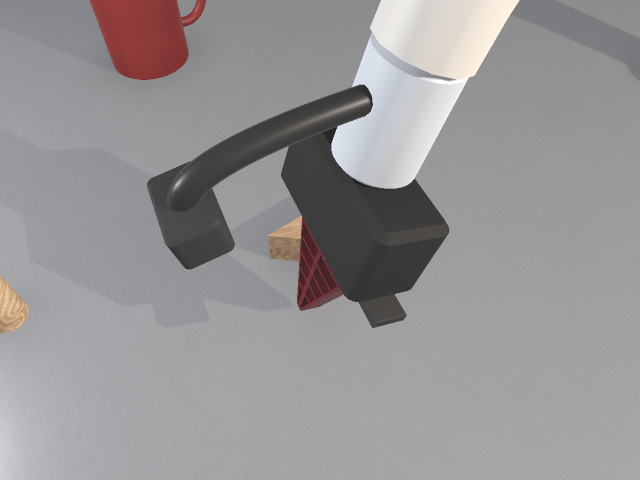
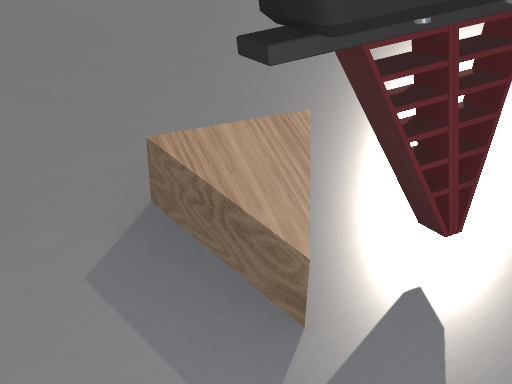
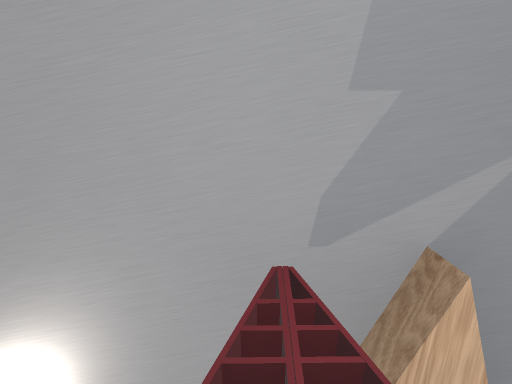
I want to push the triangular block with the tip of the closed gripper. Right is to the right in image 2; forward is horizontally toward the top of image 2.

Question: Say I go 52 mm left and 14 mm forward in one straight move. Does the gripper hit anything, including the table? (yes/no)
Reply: yes
